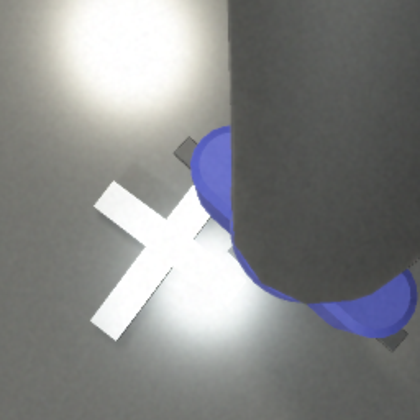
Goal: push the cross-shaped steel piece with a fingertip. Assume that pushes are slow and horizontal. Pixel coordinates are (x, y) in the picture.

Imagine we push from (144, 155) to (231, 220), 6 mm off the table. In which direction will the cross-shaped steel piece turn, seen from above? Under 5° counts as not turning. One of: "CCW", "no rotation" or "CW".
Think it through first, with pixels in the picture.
In the picture, it goes mostly right.
The center of mass is at (170, 243).
The push's line passes above the center of mass.
Pushing right, above the center of mass, turns it clockwise.
Answer: CW
